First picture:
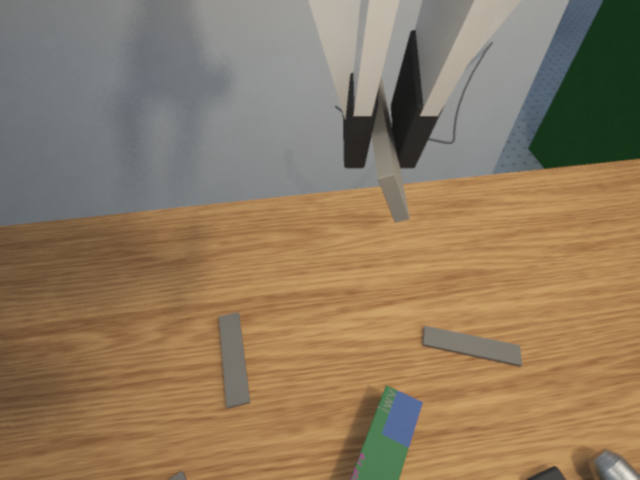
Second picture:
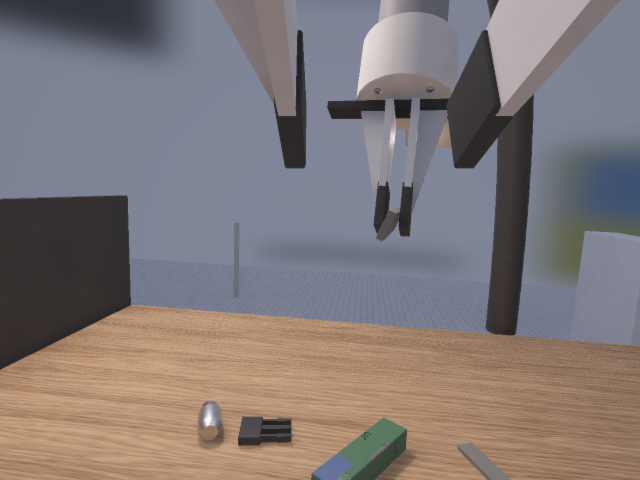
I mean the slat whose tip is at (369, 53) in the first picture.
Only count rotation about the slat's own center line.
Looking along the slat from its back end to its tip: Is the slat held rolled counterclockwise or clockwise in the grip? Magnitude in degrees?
Counterclockwise, 22.2 degrees
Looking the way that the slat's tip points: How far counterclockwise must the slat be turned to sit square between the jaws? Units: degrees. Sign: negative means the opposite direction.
-22.2
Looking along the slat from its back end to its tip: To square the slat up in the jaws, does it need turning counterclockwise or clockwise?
Clockwise
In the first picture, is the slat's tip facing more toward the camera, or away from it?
Away
